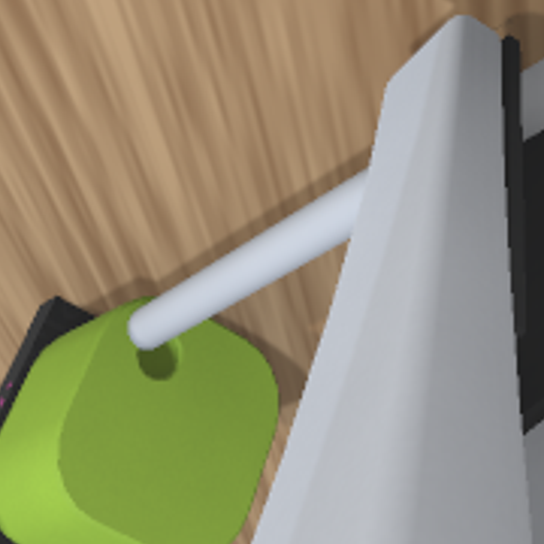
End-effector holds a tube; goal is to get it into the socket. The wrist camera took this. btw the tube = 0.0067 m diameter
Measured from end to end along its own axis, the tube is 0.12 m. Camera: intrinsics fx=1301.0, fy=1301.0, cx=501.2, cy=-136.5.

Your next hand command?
Swing the tube's back end 2° down in the image and 2° away from the camera, pivoting on its tip. Move the tube 5 mm down in the image and 1 mm away from the camera. Then push it straight in.
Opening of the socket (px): (160, 354)
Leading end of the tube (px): (147, 327)
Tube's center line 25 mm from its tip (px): (219, 285)
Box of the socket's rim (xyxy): [139, 331, 180, 377]
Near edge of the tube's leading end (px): (129, 336)
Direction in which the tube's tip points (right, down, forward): [-0.60, 0.48, 0.63]
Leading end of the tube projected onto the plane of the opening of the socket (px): (146, 328)
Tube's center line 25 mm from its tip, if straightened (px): (227, 289)
